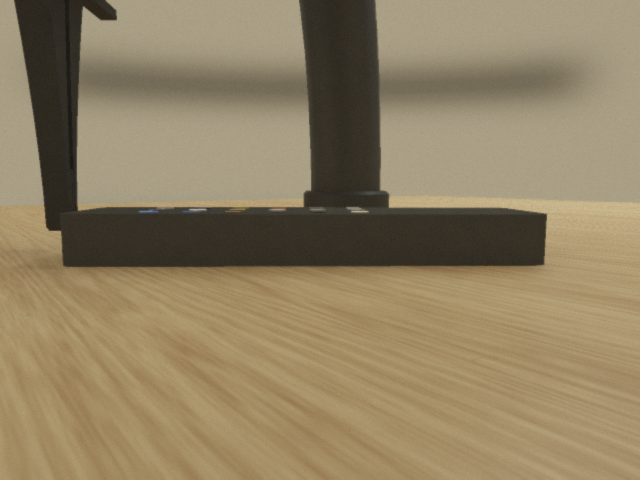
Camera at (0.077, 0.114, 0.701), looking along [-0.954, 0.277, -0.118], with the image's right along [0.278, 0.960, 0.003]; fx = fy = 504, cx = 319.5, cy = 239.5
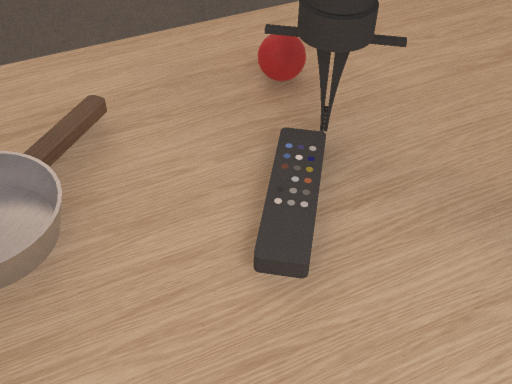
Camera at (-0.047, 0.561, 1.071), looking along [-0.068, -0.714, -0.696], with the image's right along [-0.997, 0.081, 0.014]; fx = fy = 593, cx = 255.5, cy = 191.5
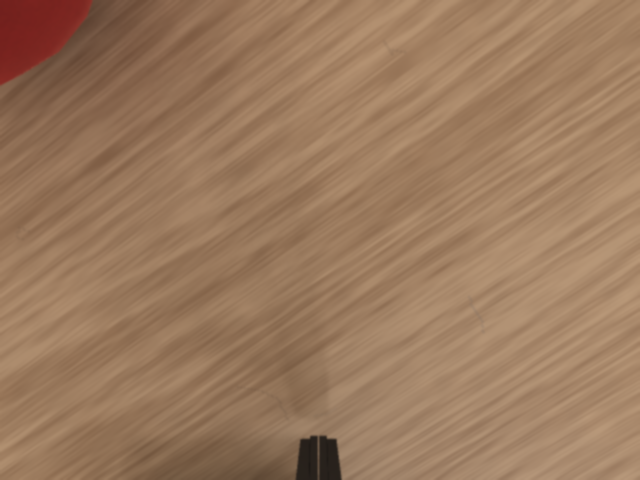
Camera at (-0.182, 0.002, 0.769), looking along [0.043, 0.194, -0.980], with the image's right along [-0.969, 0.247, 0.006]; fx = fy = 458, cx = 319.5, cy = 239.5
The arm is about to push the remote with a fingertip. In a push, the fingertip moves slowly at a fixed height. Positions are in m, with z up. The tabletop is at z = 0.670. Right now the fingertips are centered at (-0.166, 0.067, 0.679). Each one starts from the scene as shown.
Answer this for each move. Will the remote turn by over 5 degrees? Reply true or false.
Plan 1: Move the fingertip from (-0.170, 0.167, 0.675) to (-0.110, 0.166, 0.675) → false
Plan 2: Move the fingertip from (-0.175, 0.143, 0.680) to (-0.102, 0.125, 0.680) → true
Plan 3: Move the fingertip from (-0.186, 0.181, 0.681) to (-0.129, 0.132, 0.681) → true
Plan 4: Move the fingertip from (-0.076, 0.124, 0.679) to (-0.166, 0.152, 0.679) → true
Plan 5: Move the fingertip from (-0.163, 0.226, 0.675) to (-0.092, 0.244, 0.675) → true
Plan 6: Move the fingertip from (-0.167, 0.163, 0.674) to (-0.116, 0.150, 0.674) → true
